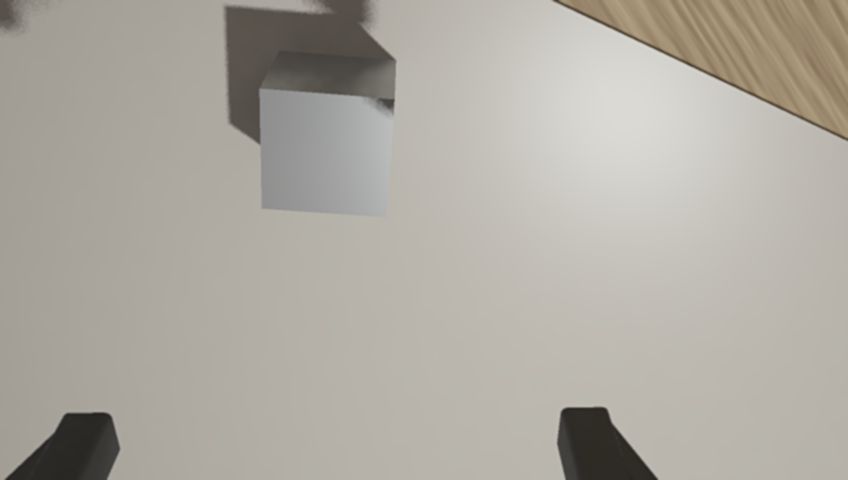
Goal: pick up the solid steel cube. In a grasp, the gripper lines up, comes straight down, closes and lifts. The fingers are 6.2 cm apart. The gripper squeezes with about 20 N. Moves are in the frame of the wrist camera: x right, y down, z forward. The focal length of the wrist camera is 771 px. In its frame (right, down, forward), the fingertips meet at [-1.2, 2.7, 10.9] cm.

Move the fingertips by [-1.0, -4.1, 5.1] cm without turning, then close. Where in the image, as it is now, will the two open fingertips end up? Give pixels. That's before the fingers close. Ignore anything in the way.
[166, 172] and [467, 171]

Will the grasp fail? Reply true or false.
true
